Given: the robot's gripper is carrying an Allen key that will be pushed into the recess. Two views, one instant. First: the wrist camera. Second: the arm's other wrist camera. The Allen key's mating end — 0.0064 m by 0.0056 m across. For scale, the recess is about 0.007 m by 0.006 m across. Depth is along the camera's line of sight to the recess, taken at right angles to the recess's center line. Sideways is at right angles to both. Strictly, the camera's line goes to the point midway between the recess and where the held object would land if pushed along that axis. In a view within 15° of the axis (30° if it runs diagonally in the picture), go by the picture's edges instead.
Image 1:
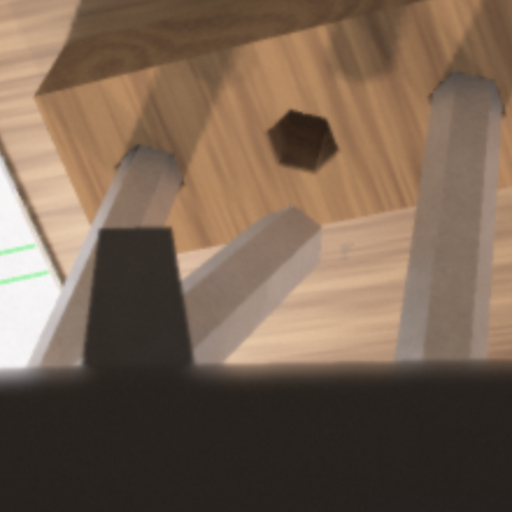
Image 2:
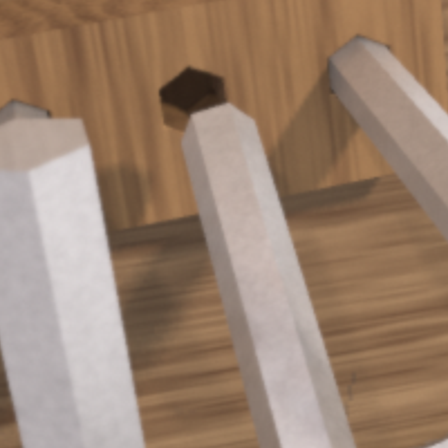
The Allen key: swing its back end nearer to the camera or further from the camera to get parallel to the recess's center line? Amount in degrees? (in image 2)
20° nearer
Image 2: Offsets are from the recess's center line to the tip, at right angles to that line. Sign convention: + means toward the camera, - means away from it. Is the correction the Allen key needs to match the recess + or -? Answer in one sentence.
The correction is -.
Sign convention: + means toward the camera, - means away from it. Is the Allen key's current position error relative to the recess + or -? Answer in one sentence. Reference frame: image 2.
The error is +.
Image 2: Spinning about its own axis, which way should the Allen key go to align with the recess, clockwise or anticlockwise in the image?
It should go anticlockwise.
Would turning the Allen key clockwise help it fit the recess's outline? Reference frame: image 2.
No.
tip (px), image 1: (291, 239)
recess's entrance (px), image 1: (302, 141)
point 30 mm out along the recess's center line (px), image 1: (249, 333)
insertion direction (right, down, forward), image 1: [0.24, -0.39, 0.89]
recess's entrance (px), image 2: (193, 103)
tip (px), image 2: (216, 128)
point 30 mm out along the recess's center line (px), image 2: (263, 239)
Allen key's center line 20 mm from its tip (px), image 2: (267, 306)
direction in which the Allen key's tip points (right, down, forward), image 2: [-0.23, -0.70, 0.68]
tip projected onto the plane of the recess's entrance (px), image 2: (190, 77)
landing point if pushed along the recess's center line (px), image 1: (311, 163)
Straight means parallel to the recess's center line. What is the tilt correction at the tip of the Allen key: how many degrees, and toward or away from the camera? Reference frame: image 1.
19° toward the camera
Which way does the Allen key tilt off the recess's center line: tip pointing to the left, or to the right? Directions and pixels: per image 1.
right
